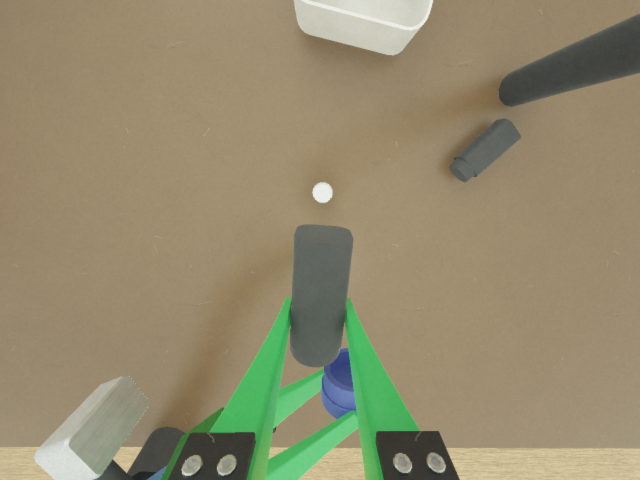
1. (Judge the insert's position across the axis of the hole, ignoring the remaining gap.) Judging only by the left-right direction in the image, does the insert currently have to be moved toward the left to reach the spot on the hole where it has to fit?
No
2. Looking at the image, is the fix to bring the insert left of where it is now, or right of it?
The fix is to bring it right.
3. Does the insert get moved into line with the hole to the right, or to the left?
right
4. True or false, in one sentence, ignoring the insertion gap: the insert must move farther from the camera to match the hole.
True, it must move farther from the camera.
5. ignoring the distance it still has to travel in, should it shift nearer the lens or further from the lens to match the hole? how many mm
further from the lens, 11 mm
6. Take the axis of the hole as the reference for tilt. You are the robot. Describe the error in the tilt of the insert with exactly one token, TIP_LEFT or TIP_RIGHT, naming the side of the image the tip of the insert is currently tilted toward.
TIP_LEFT
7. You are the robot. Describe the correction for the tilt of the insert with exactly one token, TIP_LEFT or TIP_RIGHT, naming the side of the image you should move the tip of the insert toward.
TIP_RIGHT
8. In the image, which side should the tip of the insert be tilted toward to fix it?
Right
